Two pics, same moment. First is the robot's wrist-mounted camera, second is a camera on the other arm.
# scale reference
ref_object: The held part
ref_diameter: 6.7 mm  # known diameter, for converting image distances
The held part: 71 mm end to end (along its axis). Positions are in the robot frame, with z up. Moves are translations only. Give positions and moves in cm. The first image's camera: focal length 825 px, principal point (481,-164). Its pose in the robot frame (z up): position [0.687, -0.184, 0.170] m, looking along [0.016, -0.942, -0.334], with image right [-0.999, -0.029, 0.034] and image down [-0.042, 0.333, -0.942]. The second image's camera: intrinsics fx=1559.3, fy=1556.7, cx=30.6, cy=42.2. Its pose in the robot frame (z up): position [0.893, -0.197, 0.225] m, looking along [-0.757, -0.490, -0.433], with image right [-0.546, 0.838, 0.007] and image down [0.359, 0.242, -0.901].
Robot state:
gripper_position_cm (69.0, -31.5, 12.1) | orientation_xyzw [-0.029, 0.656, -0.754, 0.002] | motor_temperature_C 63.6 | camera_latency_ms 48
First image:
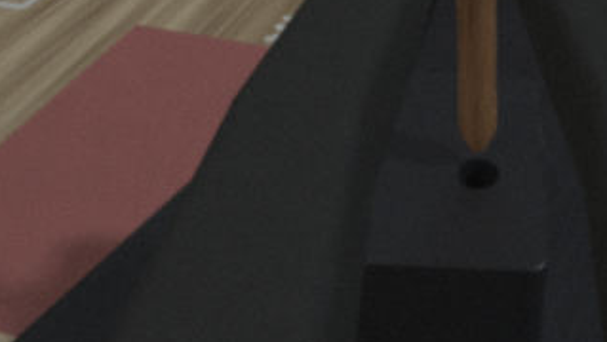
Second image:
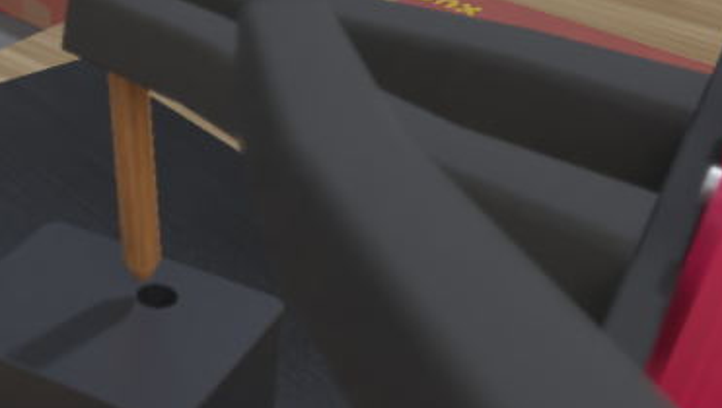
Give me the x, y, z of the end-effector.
(69.0, -31.5, 12.1)
